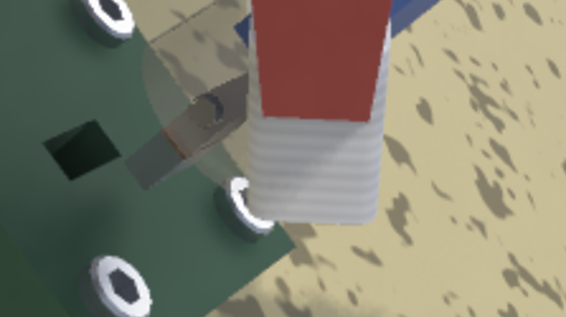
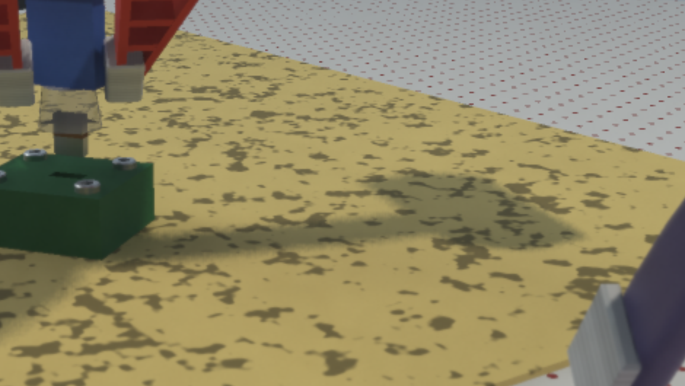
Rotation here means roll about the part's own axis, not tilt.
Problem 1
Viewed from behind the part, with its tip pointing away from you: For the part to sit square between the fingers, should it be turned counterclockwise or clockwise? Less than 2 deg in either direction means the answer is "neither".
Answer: counterclockwise
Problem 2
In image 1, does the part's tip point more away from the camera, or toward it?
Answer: away
